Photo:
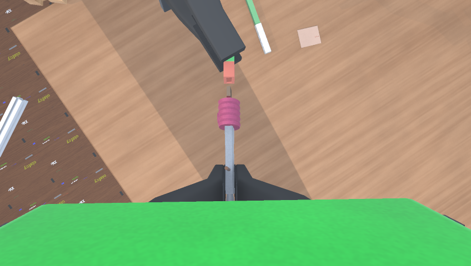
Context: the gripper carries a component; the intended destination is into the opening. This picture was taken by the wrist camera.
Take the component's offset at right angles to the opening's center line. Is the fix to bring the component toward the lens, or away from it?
Away from the lens, 11 mm.
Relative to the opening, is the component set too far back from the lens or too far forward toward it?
Too far forward toward the lens, 11 mm.
